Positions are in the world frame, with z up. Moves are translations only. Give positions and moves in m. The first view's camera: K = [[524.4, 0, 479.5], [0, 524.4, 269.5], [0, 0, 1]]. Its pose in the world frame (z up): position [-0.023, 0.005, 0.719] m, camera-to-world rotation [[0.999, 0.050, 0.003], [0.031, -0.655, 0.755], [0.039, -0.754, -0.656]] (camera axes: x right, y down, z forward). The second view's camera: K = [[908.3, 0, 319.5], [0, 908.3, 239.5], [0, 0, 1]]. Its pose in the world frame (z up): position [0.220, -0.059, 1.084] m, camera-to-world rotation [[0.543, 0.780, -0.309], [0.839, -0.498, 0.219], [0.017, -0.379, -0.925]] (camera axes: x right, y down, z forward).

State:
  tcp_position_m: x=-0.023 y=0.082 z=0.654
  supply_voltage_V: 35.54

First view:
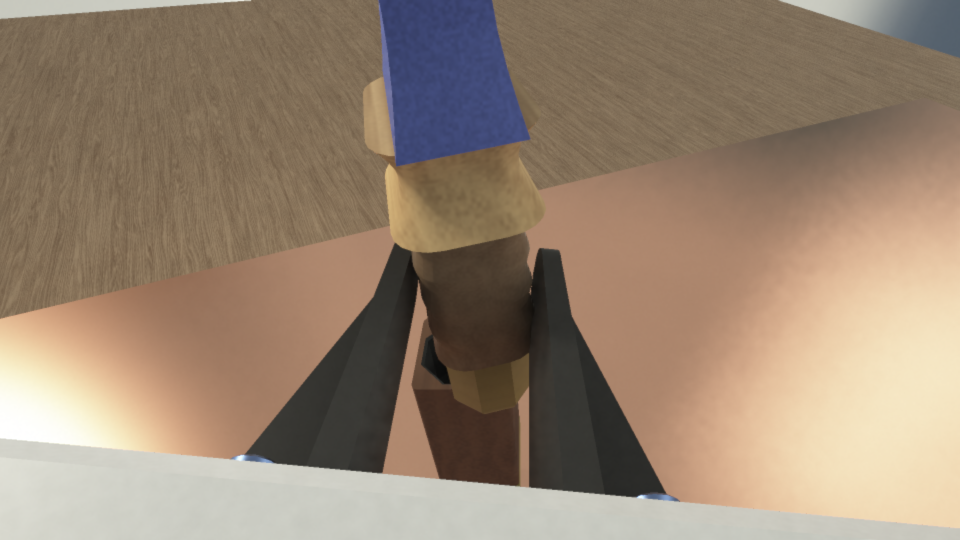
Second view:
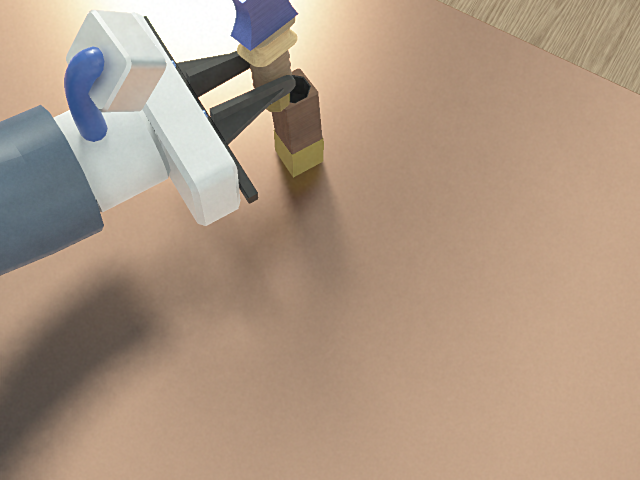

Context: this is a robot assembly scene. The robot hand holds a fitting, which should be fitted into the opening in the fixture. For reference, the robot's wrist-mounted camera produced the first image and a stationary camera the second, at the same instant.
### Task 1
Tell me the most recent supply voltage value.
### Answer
35.54 V
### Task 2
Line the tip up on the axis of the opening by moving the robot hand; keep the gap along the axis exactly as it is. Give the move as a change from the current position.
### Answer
x=-0.008 y=0.016 z=-0.001
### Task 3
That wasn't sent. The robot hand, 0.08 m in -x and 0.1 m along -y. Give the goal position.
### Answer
x=-0.103 y=-0.018 z=0.654
